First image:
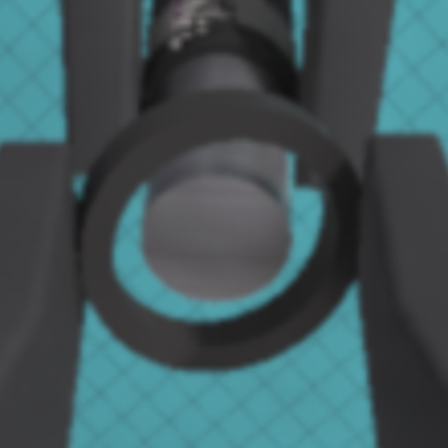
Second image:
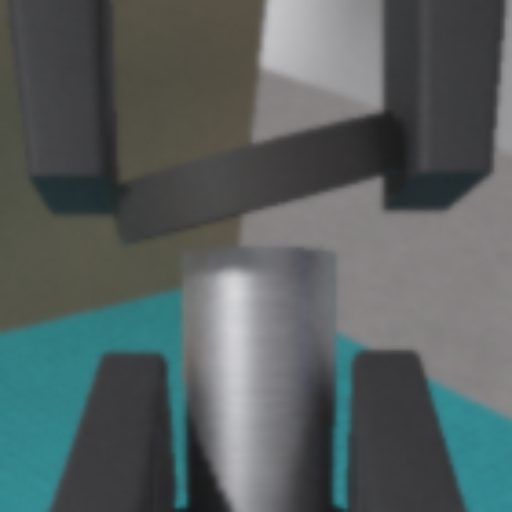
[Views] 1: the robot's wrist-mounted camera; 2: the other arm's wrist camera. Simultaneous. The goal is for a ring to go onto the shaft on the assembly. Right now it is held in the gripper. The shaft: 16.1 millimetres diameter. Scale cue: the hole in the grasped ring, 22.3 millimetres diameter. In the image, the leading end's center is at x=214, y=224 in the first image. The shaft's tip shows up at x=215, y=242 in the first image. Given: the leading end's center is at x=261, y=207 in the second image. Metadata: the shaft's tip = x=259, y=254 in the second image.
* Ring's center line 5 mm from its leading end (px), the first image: x=226, y=247
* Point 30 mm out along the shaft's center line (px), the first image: x=210, y=440
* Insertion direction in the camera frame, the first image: [0.02, -0.65, 0.76]
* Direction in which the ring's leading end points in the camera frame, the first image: [-0.23, -0.54, 0.81]
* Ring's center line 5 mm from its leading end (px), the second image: x=248, y=155
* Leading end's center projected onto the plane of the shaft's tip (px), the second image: x=261, y=249
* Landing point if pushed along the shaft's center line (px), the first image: x=215, y=202

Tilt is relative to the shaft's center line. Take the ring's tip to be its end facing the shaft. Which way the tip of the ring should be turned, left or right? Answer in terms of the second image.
It should be turned to the left.

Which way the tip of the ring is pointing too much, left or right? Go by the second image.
It points too much to the right.

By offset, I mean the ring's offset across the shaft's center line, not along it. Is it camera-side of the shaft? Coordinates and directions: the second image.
Yes.

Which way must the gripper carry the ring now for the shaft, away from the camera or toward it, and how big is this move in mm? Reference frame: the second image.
Away from the camera, 5 mm.

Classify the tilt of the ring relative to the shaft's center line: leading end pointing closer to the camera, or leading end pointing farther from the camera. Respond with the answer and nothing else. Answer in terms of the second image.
Farther
